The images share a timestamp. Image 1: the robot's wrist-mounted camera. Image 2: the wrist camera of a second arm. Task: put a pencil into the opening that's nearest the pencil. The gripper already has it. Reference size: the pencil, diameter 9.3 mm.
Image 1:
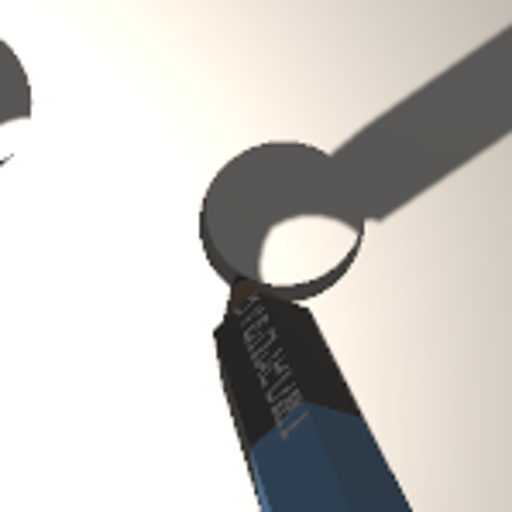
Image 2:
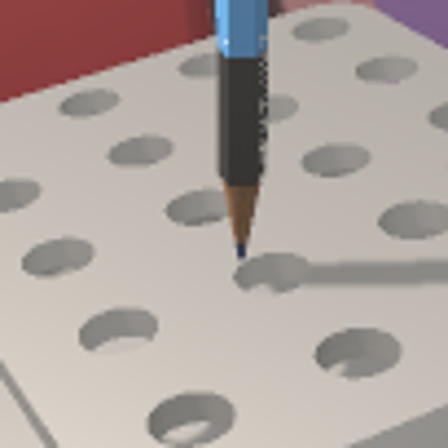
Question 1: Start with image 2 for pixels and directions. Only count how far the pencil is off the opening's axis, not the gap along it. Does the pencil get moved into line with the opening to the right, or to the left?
right
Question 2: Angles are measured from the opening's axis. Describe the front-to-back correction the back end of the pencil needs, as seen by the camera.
Leaning away from the camera
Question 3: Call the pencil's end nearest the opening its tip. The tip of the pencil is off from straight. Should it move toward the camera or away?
toward
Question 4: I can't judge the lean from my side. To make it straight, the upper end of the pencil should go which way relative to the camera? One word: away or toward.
away
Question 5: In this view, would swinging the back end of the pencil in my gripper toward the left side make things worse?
No
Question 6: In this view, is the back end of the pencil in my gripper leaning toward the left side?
No
